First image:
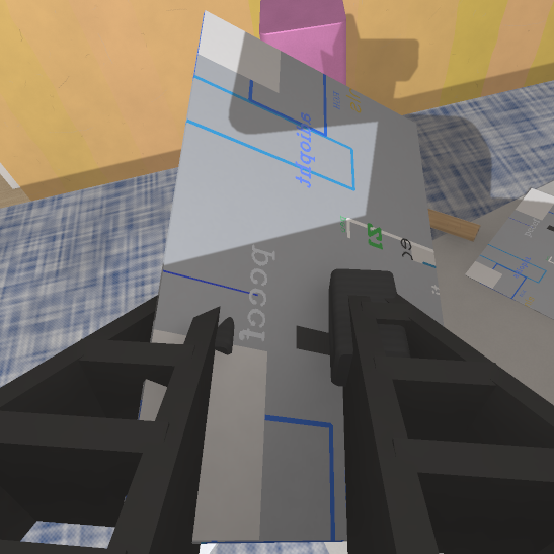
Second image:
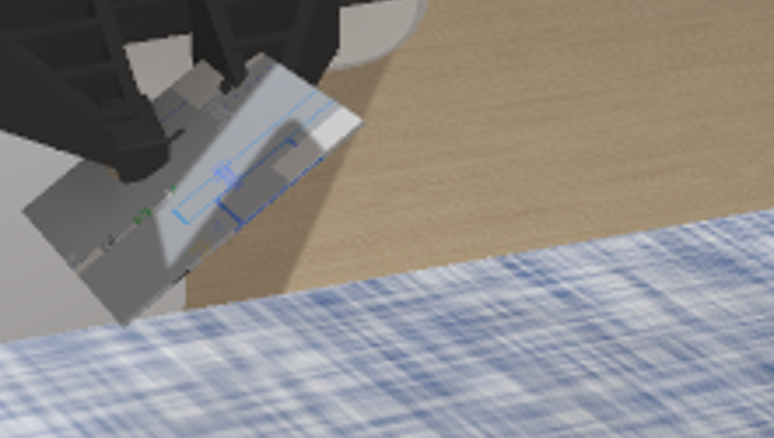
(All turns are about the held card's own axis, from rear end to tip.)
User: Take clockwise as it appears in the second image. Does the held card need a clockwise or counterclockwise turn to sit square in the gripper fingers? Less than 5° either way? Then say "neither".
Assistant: clockwise

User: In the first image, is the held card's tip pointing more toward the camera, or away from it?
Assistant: away

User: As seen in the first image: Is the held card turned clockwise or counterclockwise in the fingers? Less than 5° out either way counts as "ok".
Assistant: clockwise
